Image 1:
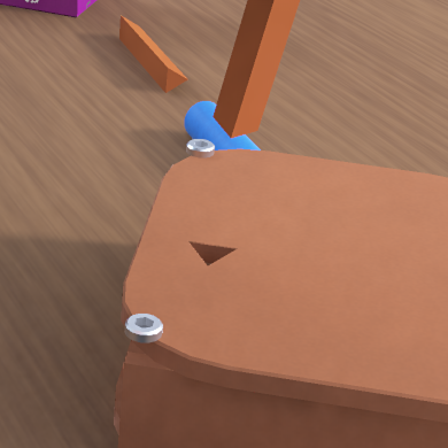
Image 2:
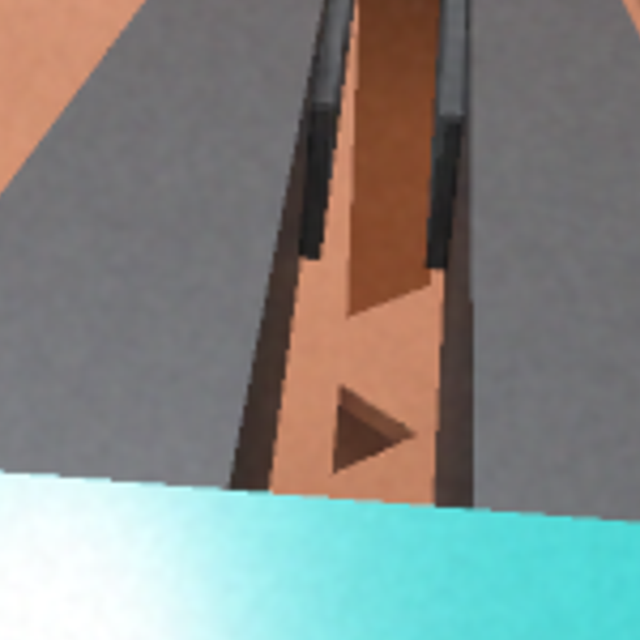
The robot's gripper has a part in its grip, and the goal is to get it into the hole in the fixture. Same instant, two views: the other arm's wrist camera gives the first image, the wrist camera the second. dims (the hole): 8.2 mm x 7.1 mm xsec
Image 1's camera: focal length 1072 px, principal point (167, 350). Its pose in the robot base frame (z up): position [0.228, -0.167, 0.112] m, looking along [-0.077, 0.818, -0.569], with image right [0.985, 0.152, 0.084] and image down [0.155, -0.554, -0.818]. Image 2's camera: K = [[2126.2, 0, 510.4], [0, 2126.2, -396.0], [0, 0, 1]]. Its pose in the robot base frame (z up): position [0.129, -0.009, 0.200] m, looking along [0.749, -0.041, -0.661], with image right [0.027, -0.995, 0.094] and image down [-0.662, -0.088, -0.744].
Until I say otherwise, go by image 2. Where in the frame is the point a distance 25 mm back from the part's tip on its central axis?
(388, 52)
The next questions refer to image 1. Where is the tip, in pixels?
(233, 128)
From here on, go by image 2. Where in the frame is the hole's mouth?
(363, 430)
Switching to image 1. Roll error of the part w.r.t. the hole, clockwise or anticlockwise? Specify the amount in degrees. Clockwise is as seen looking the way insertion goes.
0°
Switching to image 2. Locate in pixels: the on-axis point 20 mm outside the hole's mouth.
(374, 309)
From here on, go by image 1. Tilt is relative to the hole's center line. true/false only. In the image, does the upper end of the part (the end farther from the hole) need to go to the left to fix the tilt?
true
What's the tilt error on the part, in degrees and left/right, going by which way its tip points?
10° left
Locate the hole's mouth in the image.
(211, 251)
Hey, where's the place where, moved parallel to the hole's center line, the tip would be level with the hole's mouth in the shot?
(217, 252)
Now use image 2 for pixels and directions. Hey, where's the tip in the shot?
(377, 282)
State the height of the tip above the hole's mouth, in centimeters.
2.2 cm
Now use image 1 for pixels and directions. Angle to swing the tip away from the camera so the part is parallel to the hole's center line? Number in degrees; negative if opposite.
1
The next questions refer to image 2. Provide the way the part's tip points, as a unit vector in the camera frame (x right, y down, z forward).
[-0.07, 0.85, 0.53]
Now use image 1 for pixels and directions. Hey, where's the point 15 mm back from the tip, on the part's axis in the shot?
(262, 36)
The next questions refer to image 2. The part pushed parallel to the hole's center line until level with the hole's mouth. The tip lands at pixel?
(364, 418)
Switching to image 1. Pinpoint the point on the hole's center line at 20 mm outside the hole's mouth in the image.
(224, 140)
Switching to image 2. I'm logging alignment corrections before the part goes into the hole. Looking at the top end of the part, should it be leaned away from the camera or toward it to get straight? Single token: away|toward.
toward
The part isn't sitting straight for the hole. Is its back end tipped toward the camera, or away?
Away
